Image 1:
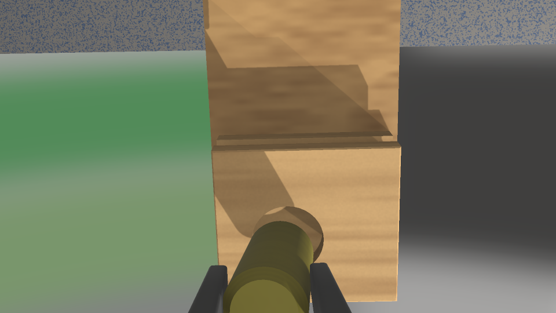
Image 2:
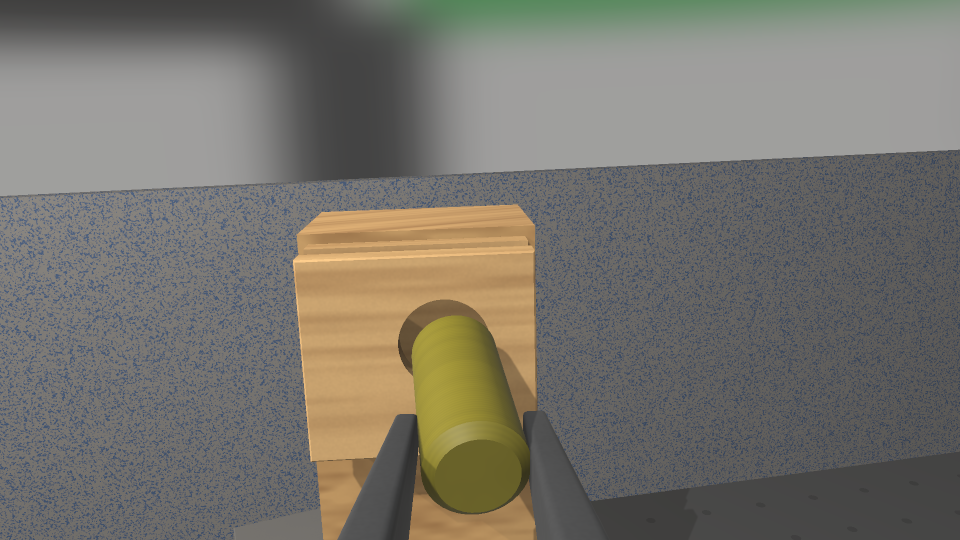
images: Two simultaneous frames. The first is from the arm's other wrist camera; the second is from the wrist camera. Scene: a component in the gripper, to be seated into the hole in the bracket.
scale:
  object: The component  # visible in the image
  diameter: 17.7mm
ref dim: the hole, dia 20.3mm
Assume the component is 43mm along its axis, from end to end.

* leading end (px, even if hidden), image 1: (281, 251)
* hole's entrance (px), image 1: (287, 240)
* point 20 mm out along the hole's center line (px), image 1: (287, 272)
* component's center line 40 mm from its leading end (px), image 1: (265, 306)
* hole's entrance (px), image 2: (444, 344)
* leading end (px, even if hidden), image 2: (453, 349)
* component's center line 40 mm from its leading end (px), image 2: (475, 463)
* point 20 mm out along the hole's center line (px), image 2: (445, 377)
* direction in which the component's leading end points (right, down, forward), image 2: [-0.12, -0.36, 0.93]
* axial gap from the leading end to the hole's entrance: 5.9 mm
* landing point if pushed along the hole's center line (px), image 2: (452, 341)
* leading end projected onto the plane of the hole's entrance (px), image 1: (281, 242)

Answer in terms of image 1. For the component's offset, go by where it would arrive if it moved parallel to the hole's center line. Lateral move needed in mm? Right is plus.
1.8 mm

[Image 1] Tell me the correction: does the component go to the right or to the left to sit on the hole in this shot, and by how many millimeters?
To the right, 1.8 millimeters

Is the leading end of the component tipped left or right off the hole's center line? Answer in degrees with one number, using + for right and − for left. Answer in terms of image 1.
4

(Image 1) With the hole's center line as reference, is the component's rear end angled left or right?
left

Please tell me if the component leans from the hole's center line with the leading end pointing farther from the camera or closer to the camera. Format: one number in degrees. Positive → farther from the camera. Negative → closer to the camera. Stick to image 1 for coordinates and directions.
8

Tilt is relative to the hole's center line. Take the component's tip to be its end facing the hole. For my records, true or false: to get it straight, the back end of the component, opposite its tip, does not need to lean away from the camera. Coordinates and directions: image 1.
False

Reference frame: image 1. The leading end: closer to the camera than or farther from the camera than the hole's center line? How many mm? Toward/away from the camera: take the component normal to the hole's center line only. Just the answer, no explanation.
farther, 0.7 mm

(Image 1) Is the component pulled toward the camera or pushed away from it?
pushed
